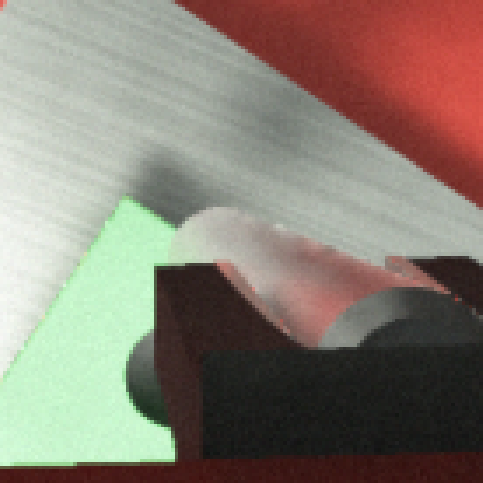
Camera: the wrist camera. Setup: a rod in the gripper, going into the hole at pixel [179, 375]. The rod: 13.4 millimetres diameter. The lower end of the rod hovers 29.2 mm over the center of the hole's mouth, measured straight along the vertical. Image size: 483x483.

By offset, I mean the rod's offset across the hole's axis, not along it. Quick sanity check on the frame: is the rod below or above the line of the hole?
Above
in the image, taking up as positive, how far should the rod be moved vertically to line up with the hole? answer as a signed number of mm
-18.4 mm
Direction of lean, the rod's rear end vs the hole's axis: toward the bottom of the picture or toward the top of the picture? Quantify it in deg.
down, 1.4 degrees
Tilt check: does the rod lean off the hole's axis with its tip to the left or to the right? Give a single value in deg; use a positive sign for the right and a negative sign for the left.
1.5
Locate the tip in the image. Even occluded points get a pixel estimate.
(219, 260)
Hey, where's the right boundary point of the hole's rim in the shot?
(234, 375)
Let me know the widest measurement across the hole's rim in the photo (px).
110 px
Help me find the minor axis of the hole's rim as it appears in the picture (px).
108 px
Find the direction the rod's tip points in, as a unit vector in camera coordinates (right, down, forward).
[0.03, -0.14, 0.99]
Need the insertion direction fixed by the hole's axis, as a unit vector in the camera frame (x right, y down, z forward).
[0.00, -0.12, 0.99]
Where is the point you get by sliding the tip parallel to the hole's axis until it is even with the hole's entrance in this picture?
(183, 245)
